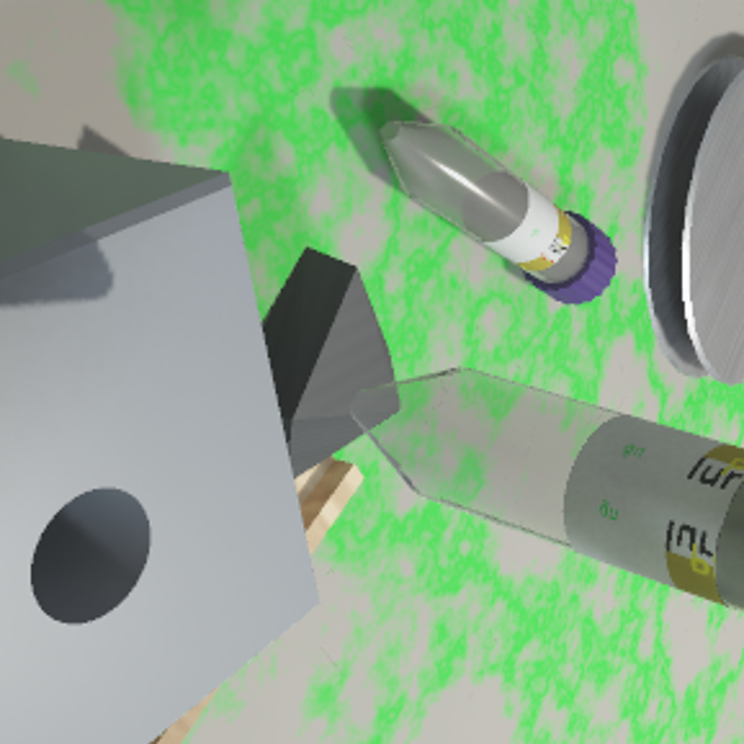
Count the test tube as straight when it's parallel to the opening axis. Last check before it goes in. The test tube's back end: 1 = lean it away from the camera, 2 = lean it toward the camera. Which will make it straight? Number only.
1
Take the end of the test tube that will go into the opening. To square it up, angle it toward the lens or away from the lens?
Toward the lens
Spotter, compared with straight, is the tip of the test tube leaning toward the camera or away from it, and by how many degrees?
Away from the camera, 6°
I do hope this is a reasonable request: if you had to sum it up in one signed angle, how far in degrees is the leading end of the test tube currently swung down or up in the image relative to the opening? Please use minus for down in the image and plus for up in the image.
+5°
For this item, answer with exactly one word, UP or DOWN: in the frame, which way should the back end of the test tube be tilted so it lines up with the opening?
UP
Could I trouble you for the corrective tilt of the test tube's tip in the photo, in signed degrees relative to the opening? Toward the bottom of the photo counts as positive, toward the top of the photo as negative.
+5°
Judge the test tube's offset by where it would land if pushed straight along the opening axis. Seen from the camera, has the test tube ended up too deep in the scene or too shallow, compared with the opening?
Too deep
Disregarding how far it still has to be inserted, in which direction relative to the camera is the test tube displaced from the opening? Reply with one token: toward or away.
away
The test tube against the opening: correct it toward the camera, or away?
toward the camera
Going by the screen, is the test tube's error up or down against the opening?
The error is up on the screen.
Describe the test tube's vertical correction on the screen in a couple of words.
Move it down
